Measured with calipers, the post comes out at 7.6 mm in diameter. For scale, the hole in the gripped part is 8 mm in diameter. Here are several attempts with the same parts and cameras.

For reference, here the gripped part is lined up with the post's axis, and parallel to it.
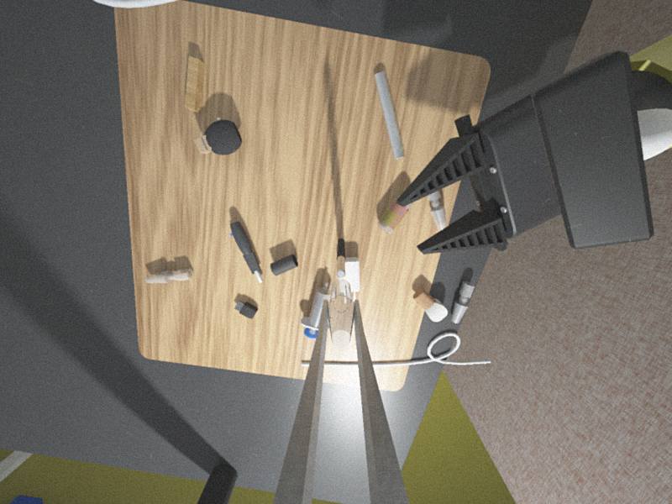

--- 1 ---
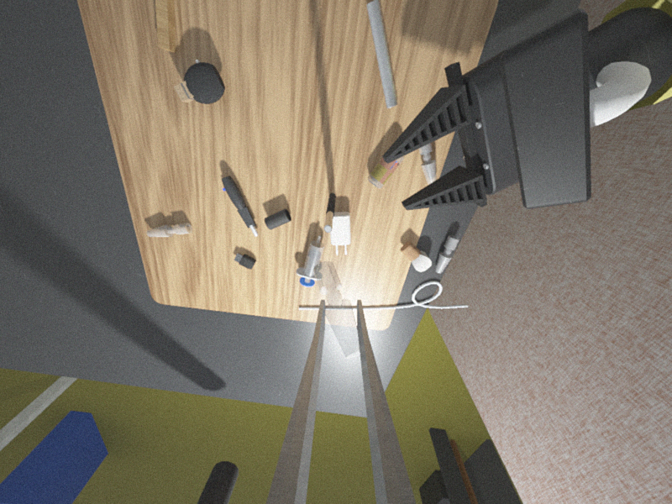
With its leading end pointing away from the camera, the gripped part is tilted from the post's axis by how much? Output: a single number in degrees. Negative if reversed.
-22
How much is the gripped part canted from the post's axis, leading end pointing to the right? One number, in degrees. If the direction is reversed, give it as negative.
-22
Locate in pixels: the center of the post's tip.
x=328, y=229
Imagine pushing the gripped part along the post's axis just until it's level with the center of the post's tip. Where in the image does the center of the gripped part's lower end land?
x=327, y=232
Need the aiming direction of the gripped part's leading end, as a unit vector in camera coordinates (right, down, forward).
[-0.32, -0.74, 0.59]
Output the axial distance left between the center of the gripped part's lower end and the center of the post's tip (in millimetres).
60 mm

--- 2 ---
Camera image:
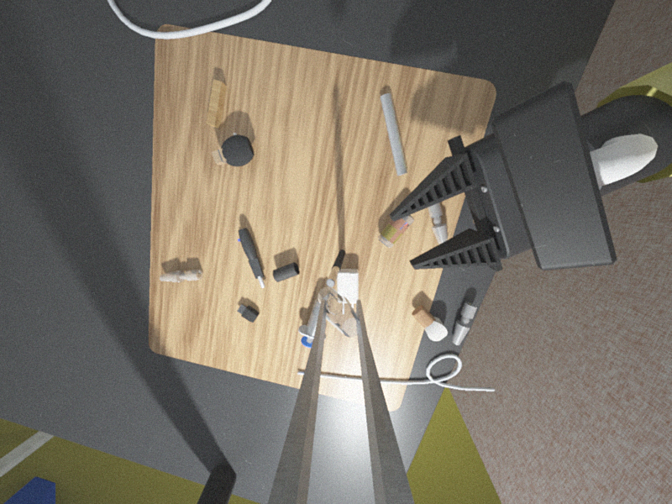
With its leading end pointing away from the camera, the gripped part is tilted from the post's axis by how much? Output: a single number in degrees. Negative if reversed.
15
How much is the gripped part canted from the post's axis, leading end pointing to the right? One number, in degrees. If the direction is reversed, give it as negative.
-16
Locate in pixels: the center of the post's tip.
x=330, y=283
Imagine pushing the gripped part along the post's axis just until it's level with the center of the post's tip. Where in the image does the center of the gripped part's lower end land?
x=333, y=281
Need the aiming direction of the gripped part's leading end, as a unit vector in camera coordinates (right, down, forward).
[-0.25, -0.06, 0.97]
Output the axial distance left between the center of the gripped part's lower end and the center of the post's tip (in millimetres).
32 mm

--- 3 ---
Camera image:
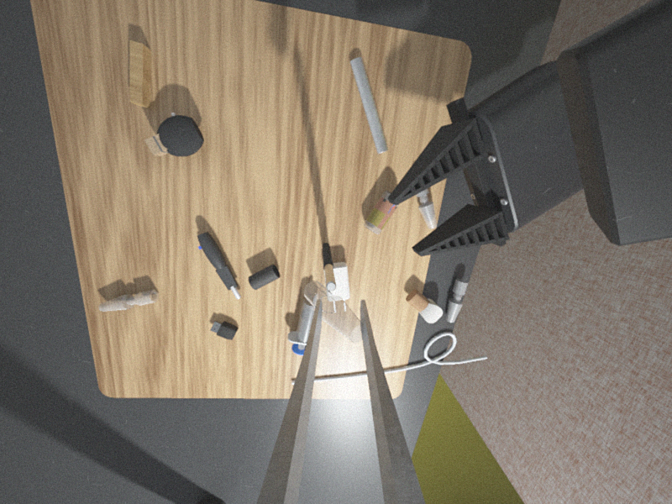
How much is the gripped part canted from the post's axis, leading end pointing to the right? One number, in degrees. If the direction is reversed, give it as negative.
-24
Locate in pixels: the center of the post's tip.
x=331, y=286
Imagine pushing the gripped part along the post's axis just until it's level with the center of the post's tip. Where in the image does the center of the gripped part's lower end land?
x=313, y=288
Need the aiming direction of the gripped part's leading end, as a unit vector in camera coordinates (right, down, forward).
[-0.48, -0.22, 0.85]
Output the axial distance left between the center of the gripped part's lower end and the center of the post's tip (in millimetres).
3 mm

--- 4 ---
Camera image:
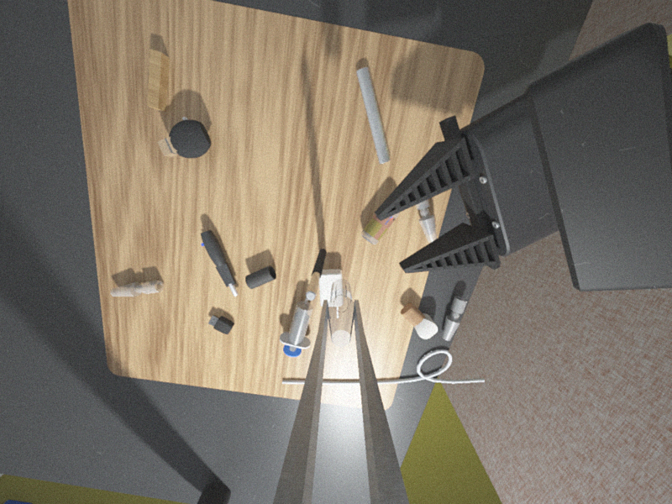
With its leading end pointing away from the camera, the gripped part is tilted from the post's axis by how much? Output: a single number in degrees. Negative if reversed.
0
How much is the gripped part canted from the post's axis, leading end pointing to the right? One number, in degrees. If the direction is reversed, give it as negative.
0
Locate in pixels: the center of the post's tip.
x=310, y=296
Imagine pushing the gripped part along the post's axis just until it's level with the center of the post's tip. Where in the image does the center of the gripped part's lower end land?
x=341, y=287
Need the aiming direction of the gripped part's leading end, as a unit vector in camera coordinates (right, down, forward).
[0.00, -0.26, 0.97]
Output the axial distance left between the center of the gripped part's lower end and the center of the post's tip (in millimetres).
0 mm

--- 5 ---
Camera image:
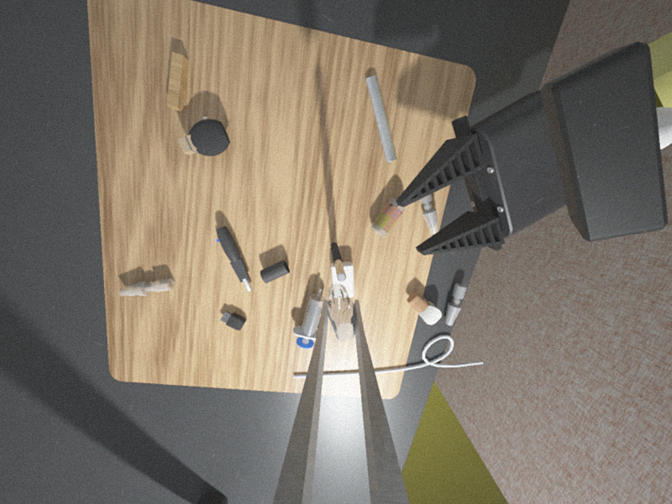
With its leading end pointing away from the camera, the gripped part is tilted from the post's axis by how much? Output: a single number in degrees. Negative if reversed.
5
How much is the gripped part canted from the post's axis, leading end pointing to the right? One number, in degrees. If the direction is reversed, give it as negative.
-1
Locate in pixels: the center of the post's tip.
x=341, y=277
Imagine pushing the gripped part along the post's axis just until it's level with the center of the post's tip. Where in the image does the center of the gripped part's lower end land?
x=335, y=283
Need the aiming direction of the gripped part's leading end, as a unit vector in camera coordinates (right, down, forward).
[-0.08, -0.14, 0.99]
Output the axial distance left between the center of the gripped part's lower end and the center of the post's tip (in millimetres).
18 mm

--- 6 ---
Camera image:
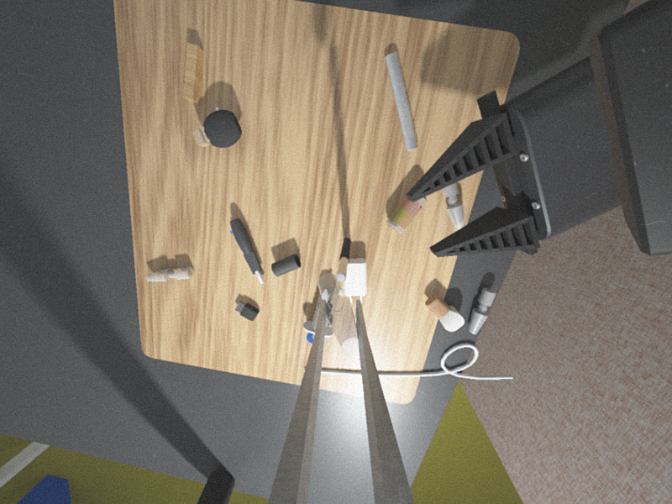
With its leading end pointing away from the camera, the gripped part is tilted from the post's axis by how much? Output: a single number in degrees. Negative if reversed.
-6
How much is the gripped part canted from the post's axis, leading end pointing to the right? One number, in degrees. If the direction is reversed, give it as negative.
-20
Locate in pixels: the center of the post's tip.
x=341, y=277
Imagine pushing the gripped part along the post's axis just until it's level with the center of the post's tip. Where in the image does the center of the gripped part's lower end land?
x=328, y=277
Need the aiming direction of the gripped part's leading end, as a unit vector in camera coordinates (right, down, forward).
[-0.25, -0.42, 0.88]
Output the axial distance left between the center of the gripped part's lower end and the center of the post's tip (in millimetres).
7 mm

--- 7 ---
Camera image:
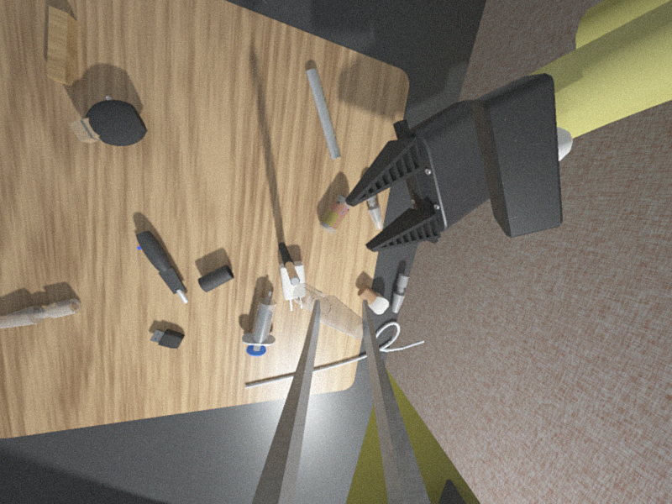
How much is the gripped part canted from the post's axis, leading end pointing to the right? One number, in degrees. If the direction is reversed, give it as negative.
-21
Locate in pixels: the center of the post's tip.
x=295, y=281
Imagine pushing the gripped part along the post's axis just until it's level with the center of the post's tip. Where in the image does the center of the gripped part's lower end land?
x=297, y=281
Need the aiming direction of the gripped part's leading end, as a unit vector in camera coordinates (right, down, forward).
[-0.64, -0.19, 0.74]
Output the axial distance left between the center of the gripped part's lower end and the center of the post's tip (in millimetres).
20 mm
